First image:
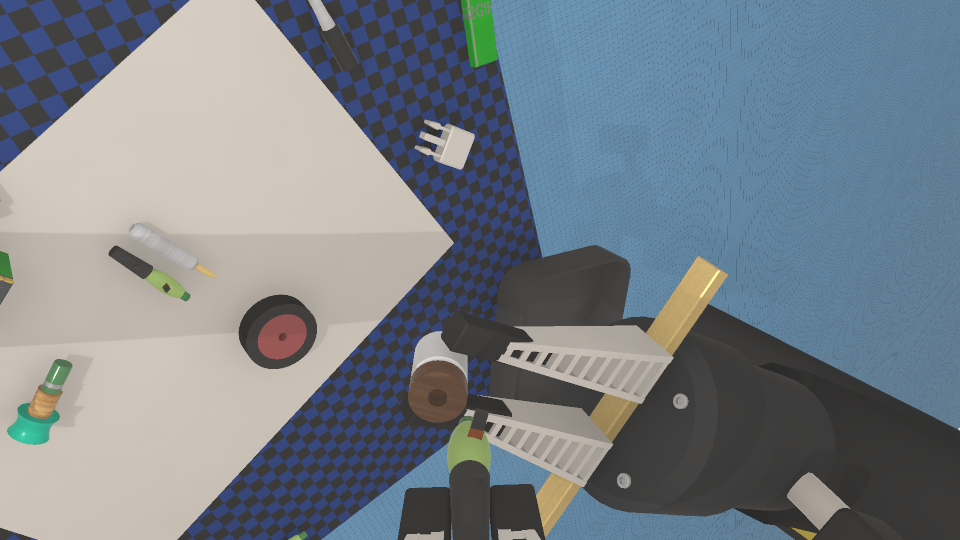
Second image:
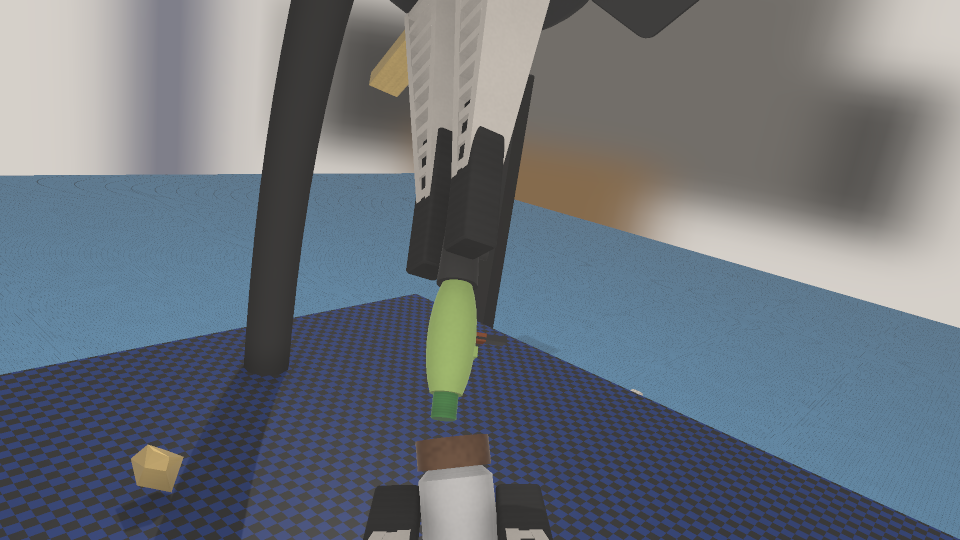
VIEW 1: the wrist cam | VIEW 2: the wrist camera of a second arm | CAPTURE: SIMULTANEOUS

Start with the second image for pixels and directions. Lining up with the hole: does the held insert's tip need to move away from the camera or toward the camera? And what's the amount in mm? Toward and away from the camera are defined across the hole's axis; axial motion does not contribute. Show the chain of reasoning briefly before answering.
The second image: leading end at x=443, y=419, hole at x=451, y=438
The first image: leading end at x=468, y=424, hole at x=437, y=397
Let g be the gap along the axis, d the offset away from the second image's camera, and s the offset to the right in the second image
s ≈ -1.4 mm
In the second image it looks 3.7 mm out along the axis: 1.0 g - 0.04 d = 3.7
In the first image it looks 8.3 mm across the axis (right is positive): -0.92 d + 0.4 s = 8.3
Solving: g = 3.3 mm, d = -9.6 mm
Answer: Away, 9.6 mm
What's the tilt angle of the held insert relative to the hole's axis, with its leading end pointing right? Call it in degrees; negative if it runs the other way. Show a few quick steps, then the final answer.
Leading end at x=443, y=419
30 mm back along its center line: x=457, y=277
If it were straight, that would be at x=430, y=273
The difference has a component of 27.1 px right
At about 4.74 px/mm, that's 27.1 / 4.74 = 5.7 mm
Its back end leans asin(5.7 / 30) = 11° that way, so its leading end points left
Answer: -11
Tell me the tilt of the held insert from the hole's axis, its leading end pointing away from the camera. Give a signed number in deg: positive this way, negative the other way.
-5
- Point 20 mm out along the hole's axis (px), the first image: x=433, y=447
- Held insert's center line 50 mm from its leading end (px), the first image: x=471, y=538
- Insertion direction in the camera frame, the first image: [-0.01, -0.39, 0.92]
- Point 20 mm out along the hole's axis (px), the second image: x=443, y=343
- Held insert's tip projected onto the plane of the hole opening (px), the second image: x=444, y=436
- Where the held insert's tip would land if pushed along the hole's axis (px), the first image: x=468, y=416
